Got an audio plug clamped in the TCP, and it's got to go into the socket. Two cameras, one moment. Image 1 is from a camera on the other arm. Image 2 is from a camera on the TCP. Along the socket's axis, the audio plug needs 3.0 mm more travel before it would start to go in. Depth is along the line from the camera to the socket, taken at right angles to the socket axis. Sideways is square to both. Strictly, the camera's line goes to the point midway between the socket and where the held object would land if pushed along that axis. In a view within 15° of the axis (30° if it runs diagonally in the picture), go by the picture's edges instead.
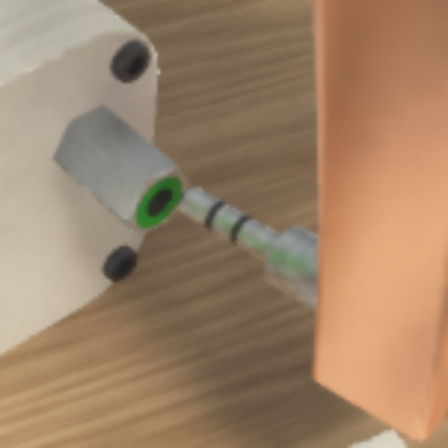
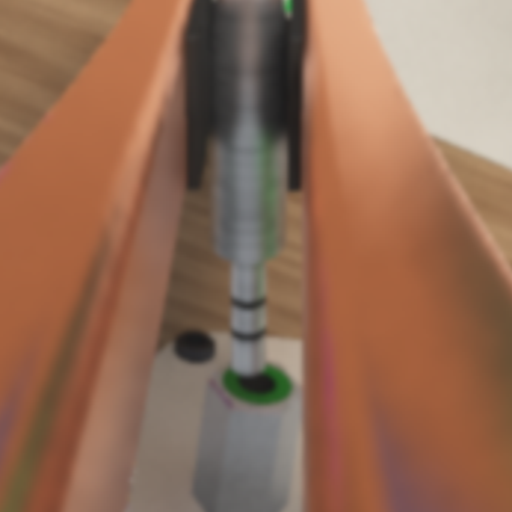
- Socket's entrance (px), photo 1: (159, 202)
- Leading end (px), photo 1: (186, 198)
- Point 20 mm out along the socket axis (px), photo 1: (281, 304)
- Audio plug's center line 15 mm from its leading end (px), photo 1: (292, 258)
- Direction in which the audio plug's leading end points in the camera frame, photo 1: [-0.77, -0.39, 0.50]
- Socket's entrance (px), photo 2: (257, 382)
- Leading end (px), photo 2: (248, 367)
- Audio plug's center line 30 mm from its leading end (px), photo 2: (249, 87)
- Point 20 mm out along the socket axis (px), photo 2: (284, 200)
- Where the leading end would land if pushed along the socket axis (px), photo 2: (244, 394)
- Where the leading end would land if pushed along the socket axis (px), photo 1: (168, 183)

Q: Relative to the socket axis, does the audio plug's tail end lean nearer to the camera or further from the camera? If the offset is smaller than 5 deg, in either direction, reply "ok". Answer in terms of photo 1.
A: ok

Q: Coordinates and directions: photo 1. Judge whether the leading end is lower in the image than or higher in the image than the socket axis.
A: Higher

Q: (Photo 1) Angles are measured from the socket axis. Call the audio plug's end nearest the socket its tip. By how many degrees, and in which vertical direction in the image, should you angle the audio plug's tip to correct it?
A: 8° up

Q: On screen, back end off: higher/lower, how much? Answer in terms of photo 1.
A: Higher, 8°
